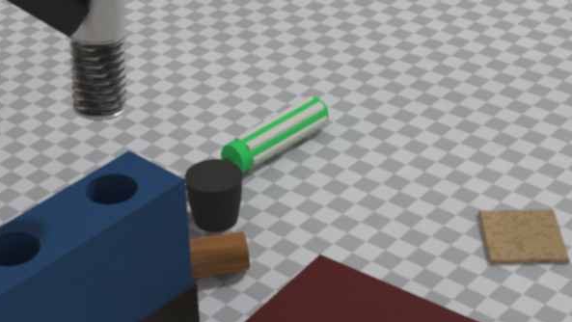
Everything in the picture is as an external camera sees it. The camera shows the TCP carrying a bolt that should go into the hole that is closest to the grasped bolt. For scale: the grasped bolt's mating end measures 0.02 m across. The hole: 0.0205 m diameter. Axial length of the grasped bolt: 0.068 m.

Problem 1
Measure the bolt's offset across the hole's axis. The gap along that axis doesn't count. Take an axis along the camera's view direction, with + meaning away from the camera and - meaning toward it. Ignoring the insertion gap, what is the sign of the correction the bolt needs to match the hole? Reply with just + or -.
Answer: +
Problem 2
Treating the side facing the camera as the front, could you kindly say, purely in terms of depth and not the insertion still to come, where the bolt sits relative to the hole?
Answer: In front of it
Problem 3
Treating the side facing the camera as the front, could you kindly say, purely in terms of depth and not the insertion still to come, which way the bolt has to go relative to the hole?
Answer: Toward the back
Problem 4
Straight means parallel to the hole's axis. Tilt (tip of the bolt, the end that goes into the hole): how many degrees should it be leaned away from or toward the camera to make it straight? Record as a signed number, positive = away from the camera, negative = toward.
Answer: 7°
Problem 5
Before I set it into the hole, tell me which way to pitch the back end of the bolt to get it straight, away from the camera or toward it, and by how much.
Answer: Toward the camera by 7°
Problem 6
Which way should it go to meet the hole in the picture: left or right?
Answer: Right
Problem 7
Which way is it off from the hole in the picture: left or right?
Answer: Left
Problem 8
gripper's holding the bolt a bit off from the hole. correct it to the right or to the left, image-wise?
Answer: to the right
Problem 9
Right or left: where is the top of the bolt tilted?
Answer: right
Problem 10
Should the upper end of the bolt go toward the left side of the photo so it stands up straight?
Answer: Yes
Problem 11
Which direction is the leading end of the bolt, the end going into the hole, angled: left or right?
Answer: left
